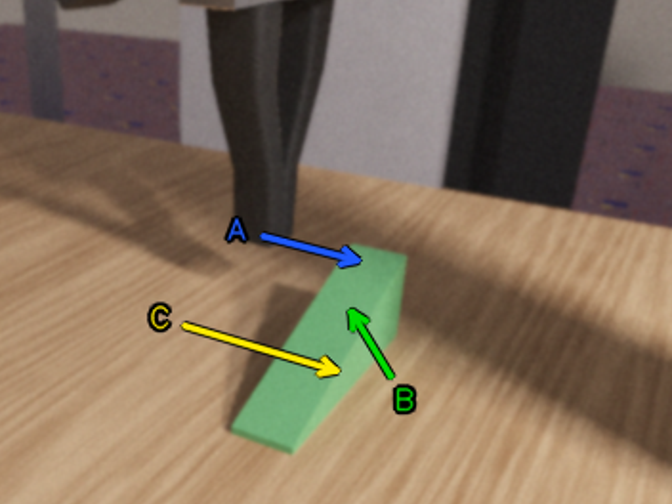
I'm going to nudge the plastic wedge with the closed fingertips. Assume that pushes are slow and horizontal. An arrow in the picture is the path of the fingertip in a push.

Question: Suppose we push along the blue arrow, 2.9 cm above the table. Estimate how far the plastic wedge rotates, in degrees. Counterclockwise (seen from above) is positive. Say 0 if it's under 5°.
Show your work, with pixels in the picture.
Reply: The push goes from (263, 236) to (357, 260).
In the picture, it goes mostly right.
The center of mass is at (339, 336). Projected to the push's height, it's at (342, 296).
The push's line passes above the center of mass.
Pushing right, above the center of mass, turns it clockwise.
Answer: -12
